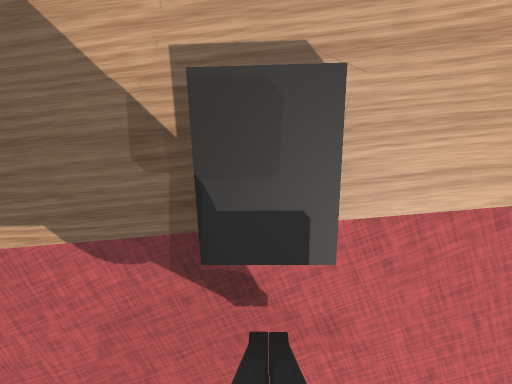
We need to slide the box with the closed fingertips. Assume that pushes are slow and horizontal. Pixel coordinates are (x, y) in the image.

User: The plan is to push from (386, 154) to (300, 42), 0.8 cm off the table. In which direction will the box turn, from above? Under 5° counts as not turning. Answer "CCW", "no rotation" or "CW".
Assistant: CCW
